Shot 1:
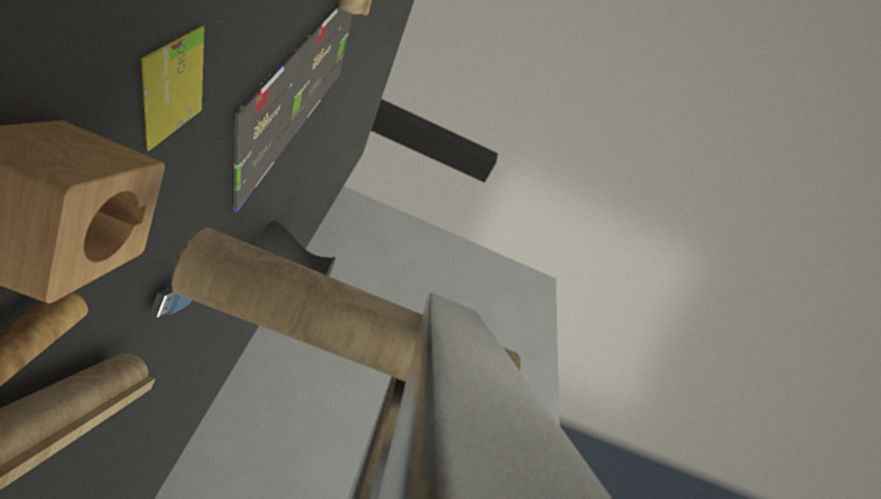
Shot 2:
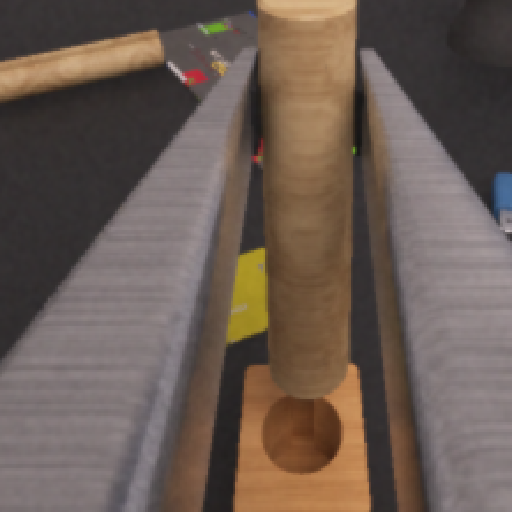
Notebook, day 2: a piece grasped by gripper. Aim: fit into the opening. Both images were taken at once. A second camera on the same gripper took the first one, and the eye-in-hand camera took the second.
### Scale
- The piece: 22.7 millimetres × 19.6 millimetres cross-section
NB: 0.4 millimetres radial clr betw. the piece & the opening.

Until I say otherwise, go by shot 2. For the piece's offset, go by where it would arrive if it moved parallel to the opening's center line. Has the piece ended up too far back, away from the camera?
Yes
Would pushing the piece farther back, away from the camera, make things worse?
Yes
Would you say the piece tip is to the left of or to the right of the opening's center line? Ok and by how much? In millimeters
right, 1.7 mm
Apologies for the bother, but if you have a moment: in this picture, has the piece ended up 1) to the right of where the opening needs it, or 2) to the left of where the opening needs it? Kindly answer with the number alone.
1
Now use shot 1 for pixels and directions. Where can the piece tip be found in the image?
(190, 259)
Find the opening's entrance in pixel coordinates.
(113, 226)
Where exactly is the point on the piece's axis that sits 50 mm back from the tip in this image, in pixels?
(360, 326)
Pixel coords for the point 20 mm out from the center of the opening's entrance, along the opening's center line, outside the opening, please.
(187, 256)
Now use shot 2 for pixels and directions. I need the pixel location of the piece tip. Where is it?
(308, 363)
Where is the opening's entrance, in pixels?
(302, 430)
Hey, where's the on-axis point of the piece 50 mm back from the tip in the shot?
(307, 194)
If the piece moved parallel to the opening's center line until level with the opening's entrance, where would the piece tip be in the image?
(308, 422)
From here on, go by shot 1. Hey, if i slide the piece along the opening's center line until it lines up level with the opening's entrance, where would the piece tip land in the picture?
(117, 230)
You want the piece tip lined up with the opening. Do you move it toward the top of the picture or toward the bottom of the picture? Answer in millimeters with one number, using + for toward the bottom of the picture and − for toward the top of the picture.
-0.5
